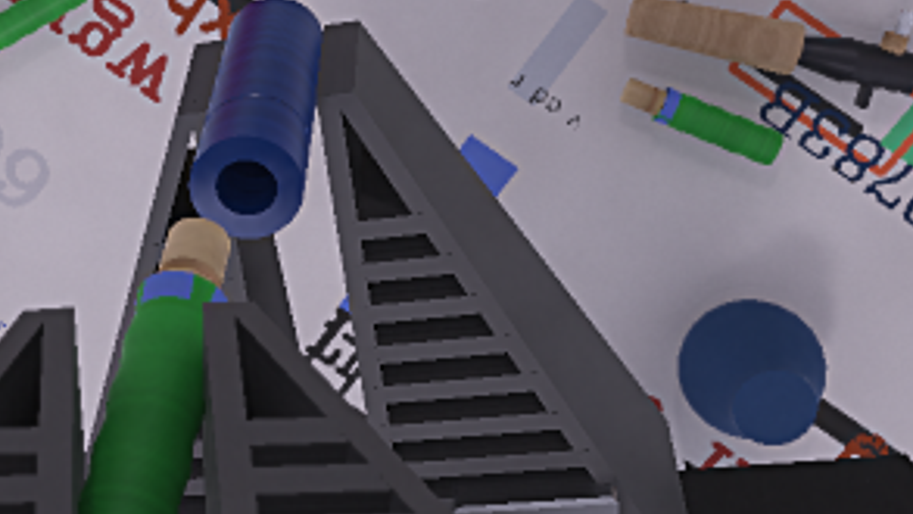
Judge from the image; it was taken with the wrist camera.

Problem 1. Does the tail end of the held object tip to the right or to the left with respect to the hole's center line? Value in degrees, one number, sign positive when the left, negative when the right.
1
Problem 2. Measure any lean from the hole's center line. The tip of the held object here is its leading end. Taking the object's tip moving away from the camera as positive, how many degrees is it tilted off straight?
-16°
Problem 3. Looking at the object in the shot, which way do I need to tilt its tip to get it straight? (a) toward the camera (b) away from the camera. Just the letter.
b
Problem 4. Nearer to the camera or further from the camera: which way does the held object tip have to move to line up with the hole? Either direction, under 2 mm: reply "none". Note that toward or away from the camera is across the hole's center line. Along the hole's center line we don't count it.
none
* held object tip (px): (199, 239)
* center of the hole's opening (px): (246, 188)
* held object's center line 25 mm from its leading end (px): (138, 472)
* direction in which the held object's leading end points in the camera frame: [0.22, -0.70, 0.68]
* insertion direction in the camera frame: [0.17, -0.49, 0.85]
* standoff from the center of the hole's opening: 12.0 mm
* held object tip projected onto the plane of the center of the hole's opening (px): (215, 175)
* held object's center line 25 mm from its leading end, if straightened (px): (159, 408)
